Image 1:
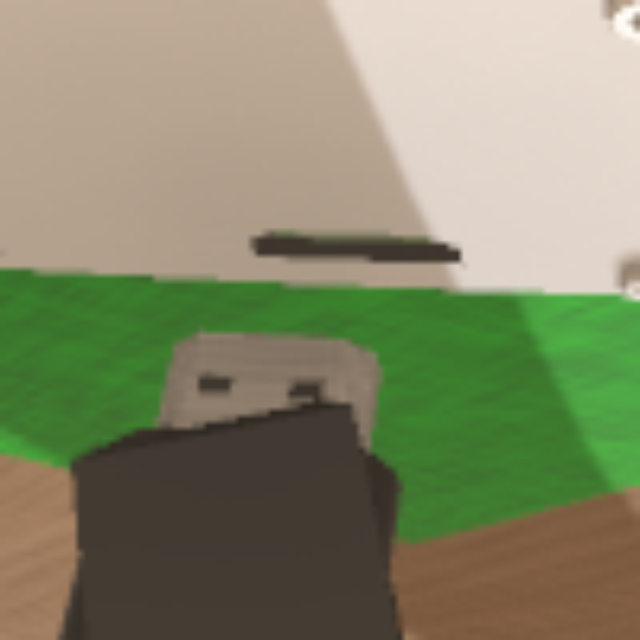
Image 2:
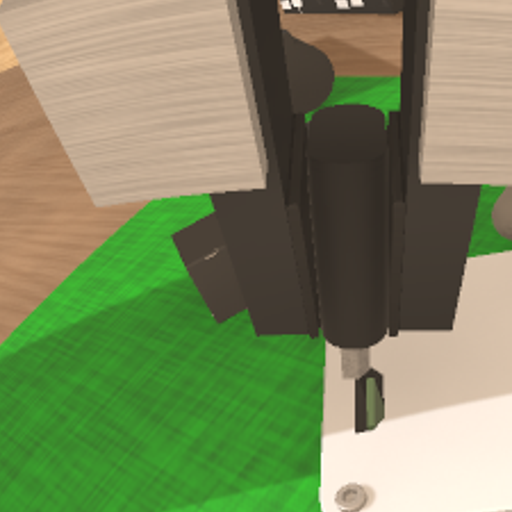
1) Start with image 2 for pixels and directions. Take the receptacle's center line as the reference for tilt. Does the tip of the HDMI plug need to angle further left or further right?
Further right
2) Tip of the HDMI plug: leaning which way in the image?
Left
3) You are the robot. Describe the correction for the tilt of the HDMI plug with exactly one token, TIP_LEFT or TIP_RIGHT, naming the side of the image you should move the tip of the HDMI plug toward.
TIP_RIGHT
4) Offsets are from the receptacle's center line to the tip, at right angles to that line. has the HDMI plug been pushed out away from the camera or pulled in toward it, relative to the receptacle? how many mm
pushed out away from the camera, 4.4 mm
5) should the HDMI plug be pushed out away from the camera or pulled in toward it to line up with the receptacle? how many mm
pulled in toward the camera, 4.4 mm
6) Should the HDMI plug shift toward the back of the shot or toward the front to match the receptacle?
Toward the front
